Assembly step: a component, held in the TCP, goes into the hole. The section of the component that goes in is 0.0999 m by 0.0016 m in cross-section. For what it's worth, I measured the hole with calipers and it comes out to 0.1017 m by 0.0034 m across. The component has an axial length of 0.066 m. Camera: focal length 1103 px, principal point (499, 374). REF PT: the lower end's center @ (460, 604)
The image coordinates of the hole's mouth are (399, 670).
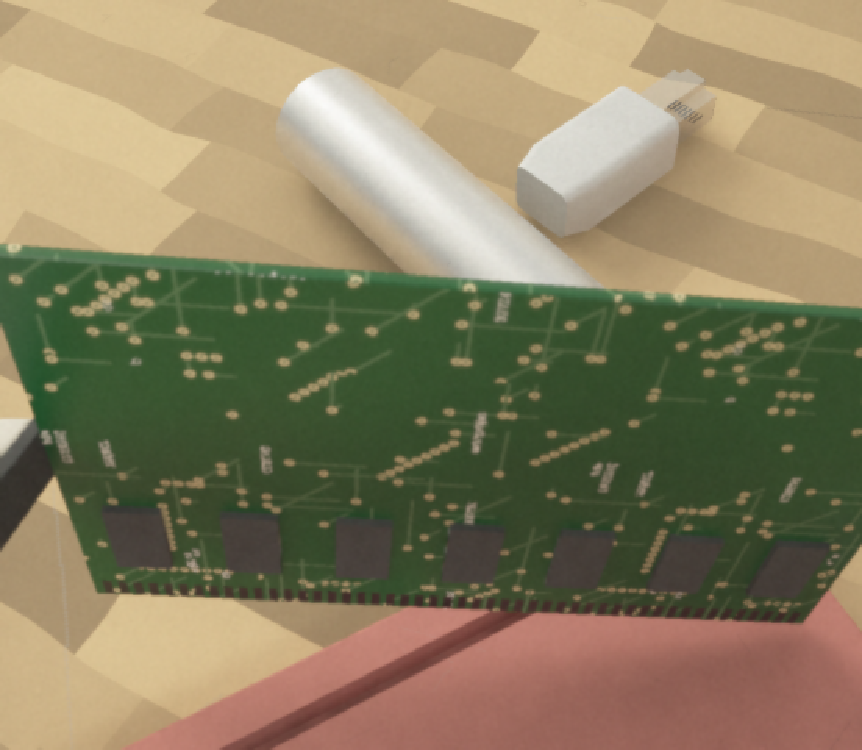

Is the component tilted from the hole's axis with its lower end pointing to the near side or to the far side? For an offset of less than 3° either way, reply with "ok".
ok
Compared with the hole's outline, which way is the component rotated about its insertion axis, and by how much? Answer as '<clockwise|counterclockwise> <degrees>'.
clockwise 28
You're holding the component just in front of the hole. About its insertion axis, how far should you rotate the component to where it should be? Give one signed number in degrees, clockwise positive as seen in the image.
-28°
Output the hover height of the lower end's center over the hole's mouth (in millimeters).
7 mm
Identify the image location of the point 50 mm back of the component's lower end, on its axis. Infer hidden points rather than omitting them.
(504, 391)
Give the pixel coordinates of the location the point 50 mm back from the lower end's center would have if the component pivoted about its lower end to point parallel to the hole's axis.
(450, 403)
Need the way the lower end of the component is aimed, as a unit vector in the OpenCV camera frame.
[-0.12, 0.62, 0.78]
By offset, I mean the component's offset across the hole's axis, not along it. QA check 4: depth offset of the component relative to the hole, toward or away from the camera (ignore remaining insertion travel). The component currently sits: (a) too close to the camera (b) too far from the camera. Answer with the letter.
b
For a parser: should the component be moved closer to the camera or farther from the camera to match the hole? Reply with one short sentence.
It should be moved closer to the camera.
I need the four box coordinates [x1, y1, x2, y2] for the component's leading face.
[116, 584, 784, 624]
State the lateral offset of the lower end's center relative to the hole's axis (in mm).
11 mm
